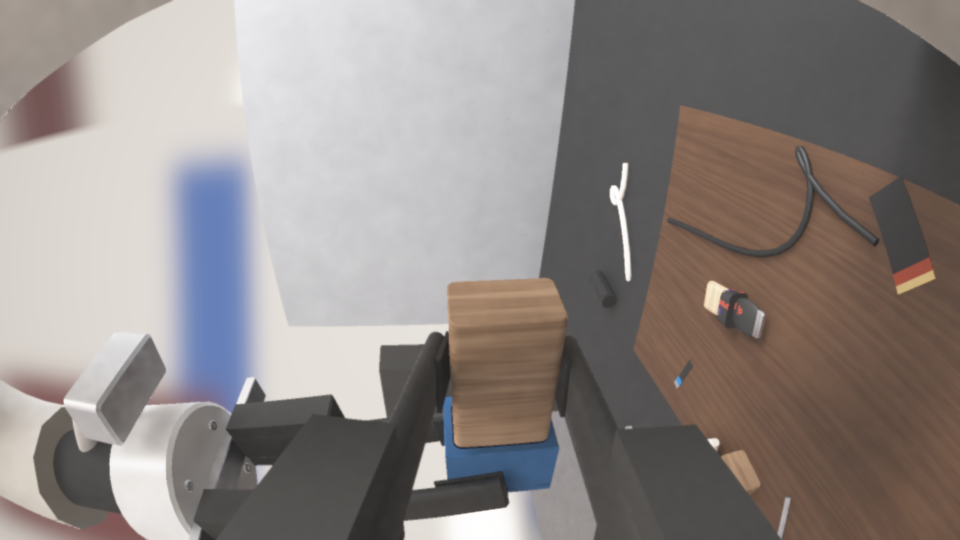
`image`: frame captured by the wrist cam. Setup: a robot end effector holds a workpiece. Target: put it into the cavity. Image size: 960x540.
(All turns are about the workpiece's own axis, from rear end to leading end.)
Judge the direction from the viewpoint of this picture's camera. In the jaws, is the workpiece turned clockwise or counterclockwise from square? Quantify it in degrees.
8 degrees counterclockwise
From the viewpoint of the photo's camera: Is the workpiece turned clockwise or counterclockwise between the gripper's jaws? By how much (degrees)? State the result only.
8 degrees counterclockwise
